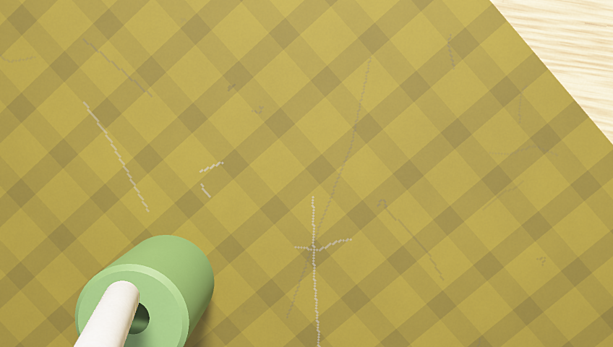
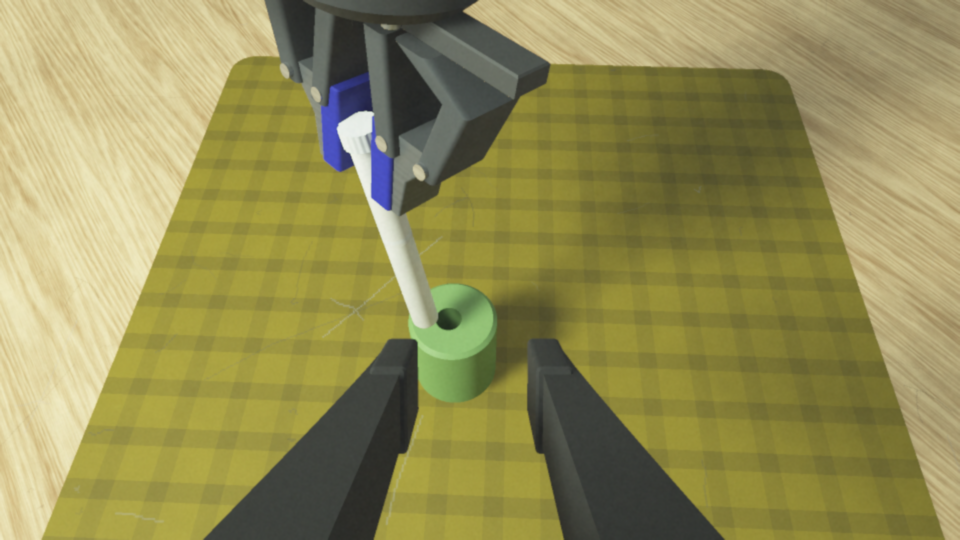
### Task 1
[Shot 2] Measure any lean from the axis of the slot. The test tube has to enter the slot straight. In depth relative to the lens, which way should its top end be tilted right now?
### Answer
Toward the lens

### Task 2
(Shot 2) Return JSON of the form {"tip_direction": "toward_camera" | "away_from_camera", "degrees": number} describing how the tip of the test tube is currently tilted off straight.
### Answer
{"tip_direction": "toward_camera", "degrees": 8.9}

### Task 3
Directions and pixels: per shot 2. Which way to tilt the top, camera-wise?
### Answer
Toward the camera.

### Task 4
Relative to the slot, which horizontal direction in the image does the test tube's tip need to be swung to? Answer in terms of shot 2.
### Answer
Left

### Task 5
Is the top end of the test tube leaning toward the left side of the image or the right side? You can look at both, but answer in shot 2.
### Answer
Left side

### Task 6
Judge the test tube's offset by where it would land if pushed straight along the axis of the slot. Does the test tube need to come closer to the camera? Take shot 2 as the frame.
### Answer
No.

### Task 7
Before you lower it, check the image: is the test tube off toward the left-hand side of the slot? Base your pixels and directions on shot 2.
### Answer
Yes

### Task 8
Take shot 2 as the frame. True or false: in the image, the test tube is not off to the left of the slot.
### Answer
False

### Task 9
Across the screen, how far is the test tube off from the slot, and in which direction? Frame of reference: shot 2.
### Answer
8.9 mm to the left
